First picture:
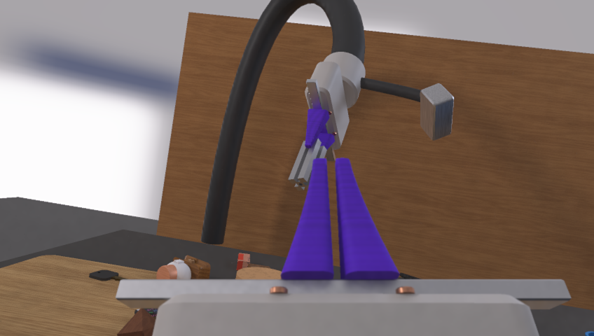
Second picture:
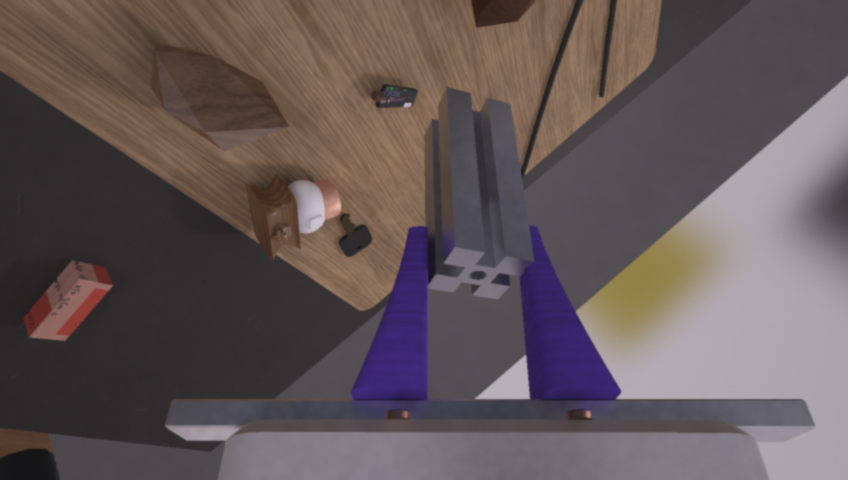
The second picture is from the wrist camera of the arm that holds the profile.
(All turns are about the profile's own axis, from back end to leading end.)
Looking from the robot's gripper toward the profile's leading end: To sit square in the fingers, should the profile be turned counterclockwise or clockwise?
counterclockwise
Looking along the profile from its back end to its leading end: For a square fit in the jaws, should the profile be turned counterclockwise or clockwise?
counterclockwise
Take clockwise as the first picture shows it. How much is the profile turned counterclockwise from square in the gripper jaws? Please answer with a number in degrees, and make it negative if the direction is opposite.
20
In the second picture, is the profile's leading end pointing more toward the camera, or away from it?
away
